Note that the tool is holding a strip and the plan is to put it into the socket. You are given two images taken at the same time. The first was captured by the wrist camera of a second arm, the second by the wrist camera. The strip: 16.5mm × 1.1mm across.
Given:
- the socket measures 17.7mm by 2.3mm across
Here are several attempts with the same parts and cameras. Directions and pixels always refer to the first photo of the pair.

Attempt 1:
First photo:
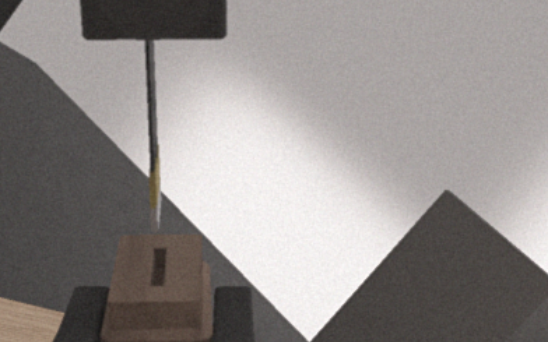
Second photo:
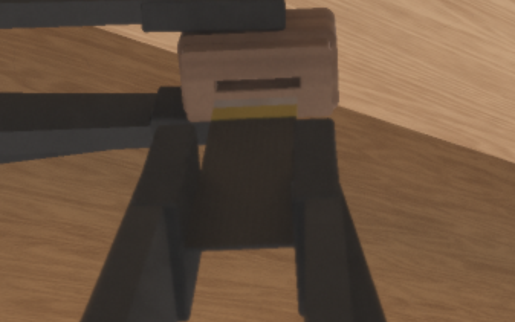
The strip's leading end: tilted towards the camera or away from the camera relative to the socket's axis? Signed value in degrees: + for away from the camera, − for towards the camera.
0
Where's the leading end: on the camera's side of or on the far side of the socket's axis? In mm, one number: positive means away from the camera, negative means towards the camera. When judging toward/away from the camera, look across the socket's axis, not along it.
0.0
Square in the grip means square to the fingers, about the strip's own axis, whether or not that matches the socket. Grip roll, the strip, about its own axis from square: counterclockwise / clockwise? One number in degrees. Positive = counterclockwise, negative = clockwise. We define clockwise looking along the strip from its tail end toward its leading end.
0
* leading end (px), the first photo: [156, 215]

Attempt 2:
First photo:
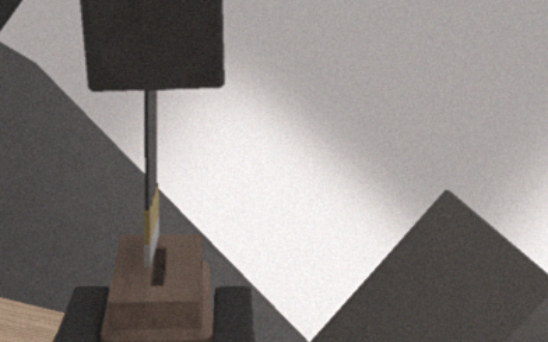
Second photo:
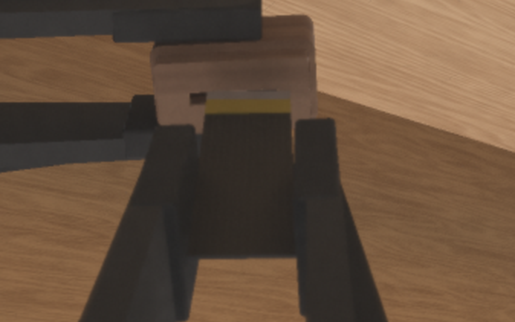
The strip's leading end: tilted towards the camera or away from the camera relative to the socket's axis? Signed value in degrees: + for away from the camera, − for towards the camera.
-1
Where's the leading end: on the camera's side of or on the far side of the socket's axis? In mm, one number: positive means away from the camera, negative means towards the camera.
3.3
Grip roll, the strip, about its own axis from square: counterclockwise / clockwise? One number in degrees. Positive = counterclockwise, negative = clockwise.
-3
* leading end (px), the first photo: [151, 250]

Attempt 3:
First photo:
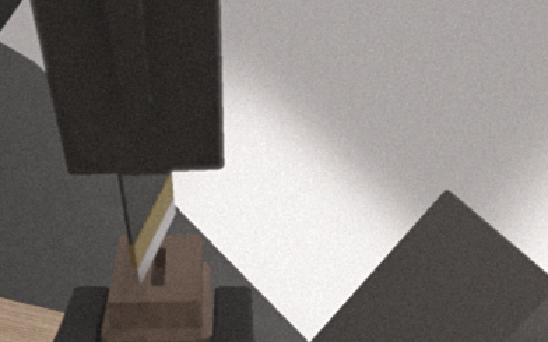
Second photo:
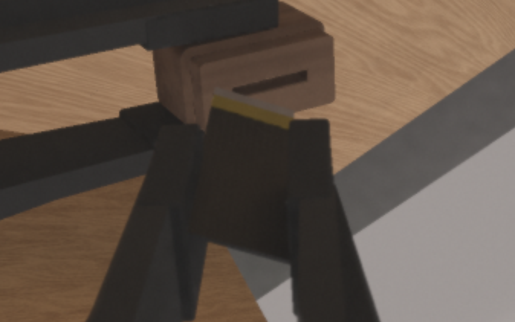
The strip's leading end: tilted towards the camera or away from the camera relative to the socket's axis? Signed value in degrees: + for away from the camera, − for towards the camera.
29
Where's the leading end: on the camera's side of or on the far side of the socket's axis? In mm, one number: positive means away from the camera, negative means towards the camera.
-6.9
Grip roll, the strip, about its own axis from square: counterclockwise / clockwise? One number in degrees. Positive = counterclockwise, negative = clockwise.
-21
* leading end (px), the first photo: [155, 247]

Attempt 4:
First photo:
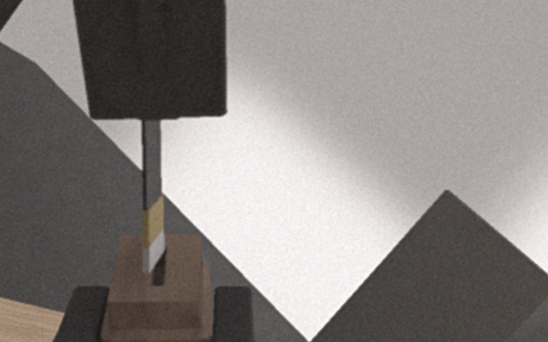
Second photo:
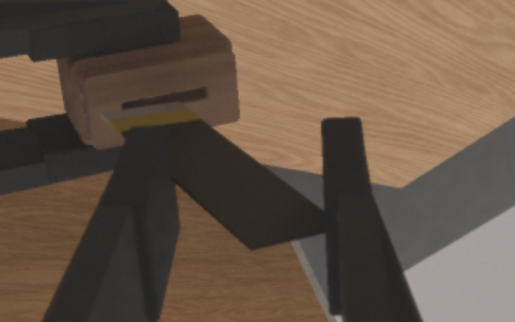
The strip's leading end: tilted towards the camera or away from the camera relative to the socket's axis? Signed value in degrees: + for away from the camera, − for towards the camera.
-9
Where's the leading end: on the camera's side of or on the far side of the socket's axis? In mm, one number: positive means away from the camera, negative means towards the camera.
-5.9
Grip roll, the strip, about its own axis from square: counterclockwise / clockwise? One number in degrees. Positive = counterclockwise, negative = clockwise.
-7
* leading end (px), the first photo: [154, 260]

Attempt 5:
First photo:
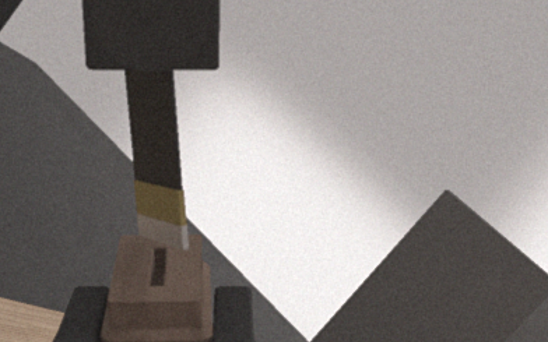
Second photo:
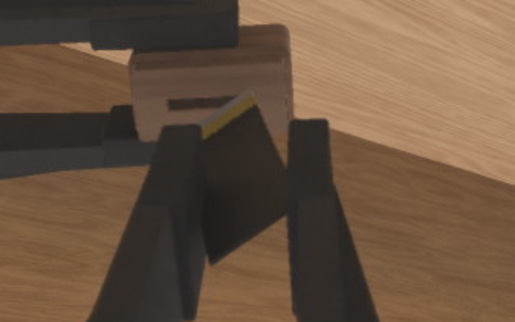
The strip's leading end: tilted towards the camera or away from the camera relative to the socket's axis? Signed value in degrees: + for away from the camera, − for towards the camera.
-8
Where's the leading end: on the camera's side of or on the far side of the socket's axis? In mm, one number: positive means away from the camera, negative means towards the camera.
1.4
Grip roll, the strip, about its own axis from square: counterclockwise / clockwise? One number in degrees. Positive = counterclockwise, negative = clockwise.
31
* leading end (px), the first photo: [163, 241]

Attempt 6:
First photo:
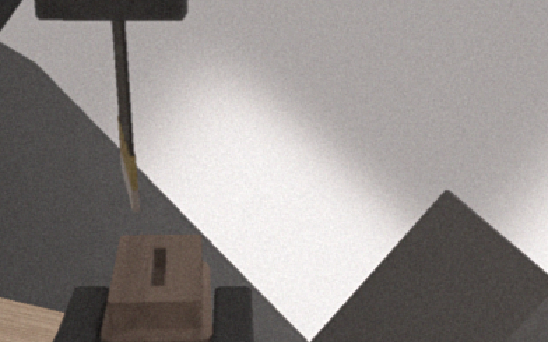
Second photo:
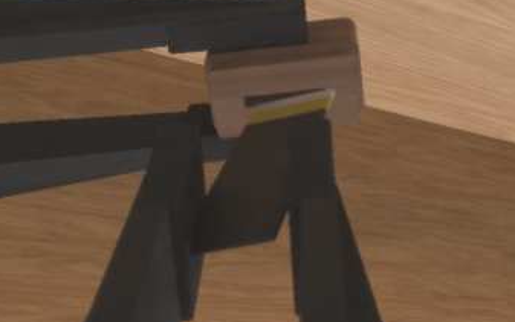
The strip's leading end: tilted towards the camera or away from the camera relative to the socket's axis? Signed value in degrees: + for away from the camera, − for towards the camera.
10
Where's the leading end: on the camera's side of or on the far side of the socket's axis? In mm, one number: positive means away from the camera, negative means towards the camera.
3.2
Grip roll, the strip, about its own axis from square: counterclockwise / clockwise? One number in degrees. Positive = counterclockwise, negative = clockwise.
14
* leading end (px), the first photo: [130, 188]
